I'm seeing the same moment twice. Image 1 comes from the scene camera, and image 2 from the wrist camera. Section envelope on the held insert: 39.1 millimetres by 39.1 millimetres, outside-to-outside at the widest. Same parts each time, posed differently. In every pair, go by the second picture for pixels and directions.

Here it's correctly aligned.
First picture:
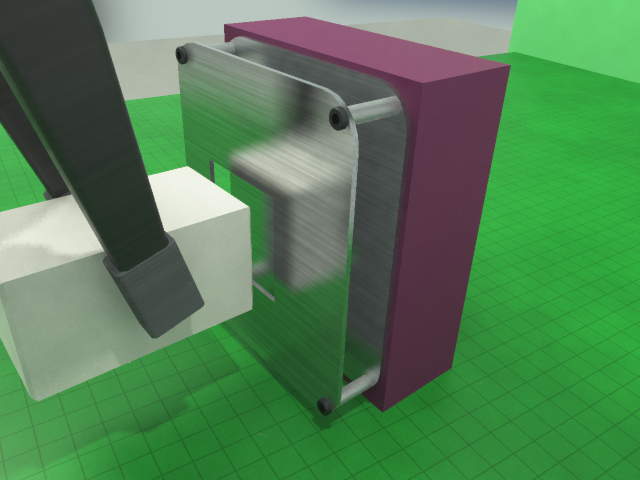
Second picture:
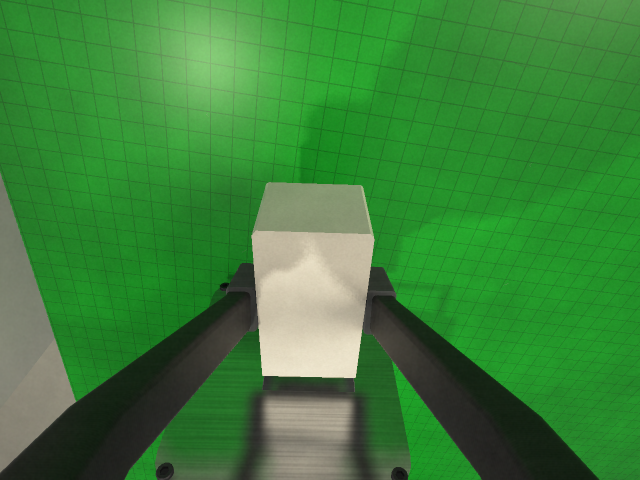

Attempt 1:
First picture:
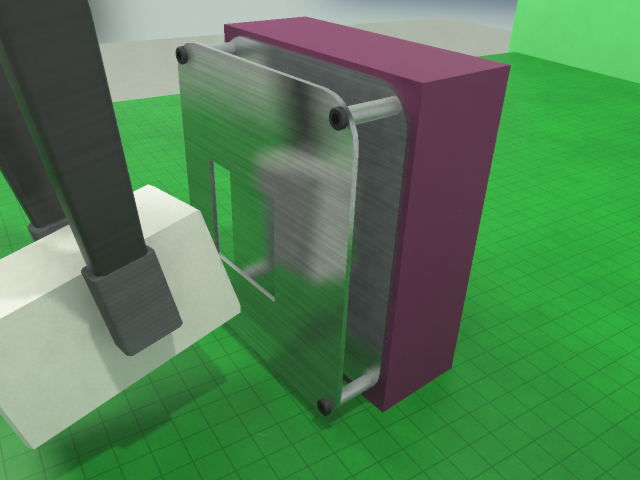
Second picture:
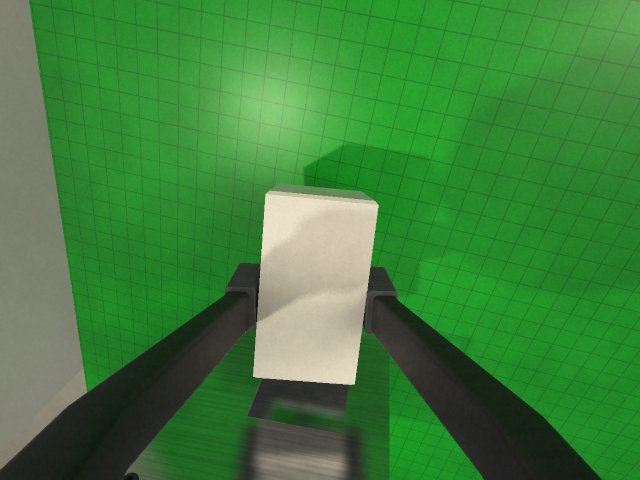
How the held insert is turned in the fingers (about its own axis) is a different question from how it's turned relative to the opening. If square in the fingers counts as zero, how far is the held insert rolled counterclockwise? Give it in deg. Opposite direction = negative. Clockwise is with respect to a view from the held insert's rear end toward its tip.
1

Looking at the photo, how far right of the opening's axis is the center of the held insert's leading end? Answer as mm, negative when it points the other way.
-0.2

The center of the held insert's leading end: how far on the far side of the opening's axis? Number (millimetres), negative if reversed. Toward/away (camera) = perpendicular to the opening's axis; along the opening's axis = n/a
0.1

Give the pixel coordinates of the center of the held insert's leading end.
(304, 356)

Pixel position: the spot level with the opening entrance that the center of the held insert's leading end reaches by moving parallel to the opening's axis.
(303, 386)

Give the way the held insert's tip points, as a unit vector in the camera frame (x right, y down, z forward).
[-0.10, 0.97, 0.21]

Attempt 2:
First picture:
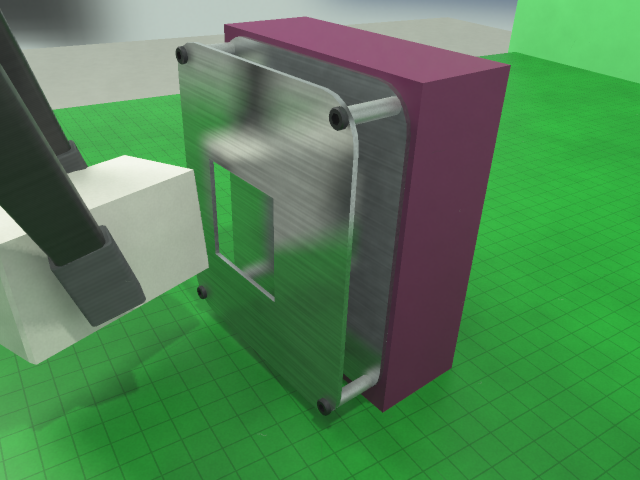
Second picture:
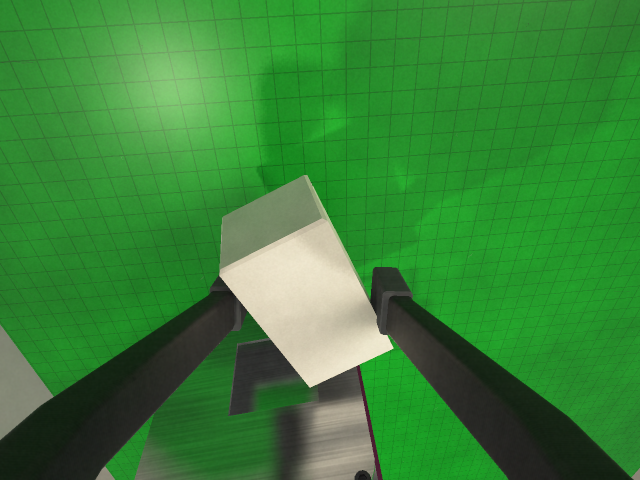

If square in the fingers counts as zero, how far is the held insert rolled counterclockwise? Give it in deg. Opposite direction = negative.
12

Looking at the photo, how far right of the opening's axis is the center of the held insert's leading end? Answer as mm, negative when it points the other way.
34.5

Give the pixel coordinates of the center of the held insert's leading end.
(341, 336)

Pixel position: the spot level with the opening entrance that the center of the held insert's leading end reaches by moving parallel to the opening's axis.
(344, 351)

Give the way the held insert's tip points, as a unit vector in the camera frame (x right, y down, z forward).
[0.40, 0.73, 0.55]

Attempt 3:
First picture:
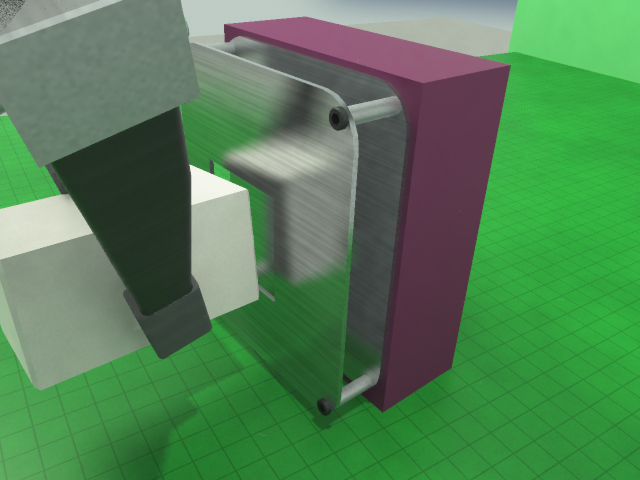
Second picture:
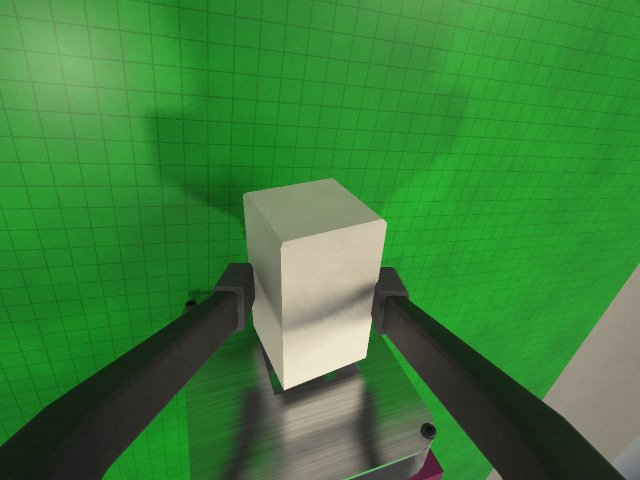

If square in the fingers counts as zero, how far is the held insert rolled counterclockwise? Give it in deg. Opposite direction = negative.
26

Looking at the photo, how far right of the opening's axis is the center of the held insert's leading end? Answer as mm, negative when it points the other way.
0.8

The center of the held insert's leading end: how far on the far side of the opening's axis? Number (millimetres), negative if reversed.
-2.1

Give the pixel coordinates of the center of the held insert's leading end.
(307, 342)

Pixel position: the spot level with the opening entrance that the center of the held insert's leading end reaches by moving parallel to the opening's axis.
(307, 351)

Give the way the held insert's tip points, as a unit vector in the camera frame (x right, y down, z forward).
[-0.04, 0.84, 0.55]

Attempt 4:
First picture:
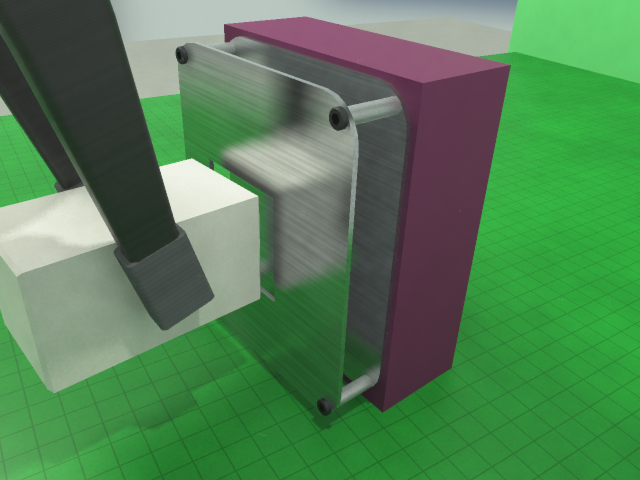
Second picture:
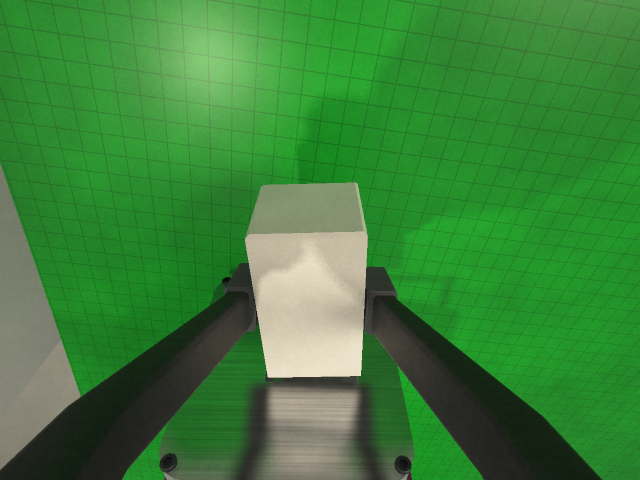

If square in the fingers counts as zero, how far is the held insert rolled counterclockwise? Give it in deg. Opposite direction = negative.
0

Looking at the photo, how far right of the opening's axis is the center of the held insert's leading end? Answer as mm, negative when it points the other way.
1.3

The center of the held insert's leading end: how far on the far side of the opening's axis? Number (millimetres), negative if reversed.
-1.9

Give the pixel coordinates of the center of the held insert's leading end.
(314, 342)

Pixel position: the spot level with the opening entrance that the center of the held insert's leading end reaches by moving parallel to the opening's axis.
(314, 348)

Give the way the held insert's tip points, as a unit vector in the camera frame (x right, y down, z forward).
[0.03, 0.83, 0.55]

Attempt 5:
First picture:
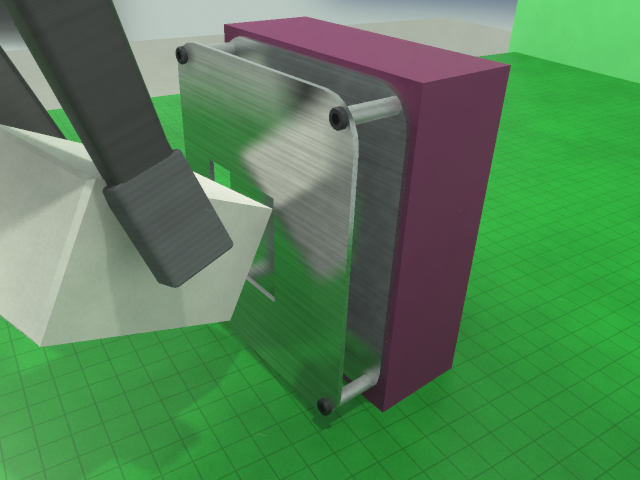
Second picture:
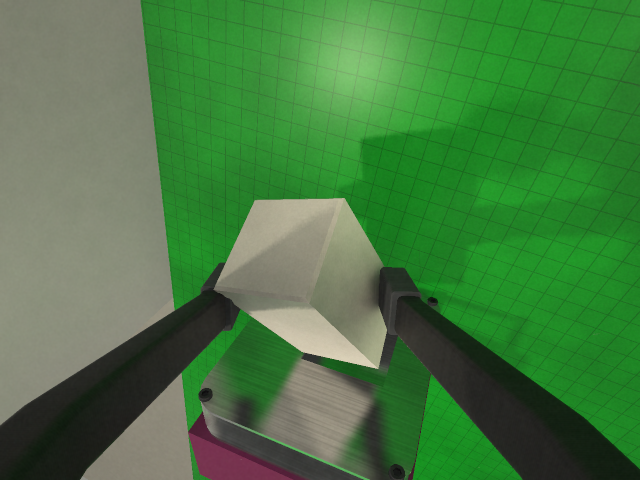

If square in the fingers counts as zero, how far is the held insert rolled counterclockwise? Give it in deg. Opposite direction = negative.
-18

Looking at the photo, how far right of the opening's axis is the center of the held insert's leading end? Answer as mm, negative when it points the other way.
-2.9

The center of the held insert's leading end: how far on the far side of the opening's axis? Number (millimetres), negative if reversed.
-0.5

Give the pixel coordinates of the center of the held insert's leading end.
(350, 320)

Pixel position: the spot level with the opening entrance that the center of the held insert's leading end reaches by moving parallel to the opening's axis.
(347, 341)

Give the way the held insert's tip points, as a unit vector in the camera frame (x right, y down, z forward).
[0.41, 0.53, 0.74]
